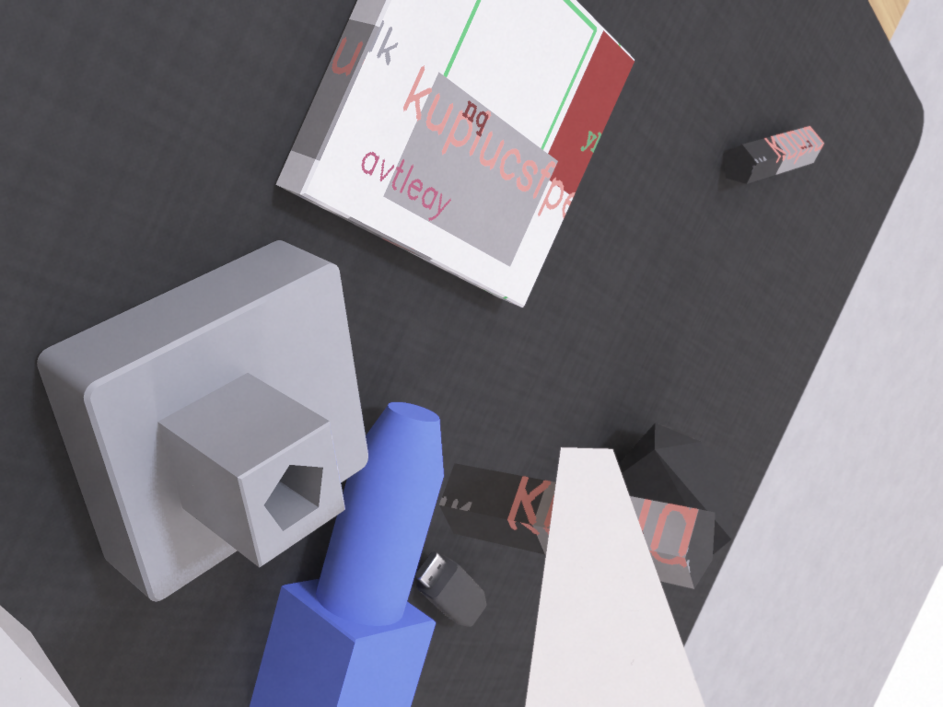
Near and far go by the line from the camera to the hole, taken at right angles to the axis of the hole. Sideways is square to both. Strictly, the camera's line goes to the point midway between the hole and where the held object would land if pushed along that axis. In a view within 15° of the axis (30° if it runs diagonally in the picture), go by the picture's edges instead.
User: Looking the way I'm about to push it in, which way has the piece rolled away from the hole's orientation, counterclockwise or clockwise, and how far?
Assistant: Clockwise, 4.1°.
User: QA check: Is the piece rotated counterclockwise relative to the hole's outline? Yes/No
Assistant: No
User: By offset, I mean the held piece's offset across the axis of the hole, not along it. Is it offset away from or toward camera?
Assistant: Away
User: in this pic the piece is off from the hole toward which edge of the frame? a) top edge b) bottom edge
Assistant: a
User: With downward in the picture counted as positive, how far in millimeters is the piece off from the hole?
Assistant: -14.0 mm
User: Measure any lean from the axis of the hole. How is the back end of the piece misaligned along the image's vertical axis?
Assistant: Tilted up
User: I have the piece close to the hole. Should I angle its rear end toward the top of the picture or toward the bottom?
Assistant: Bottom
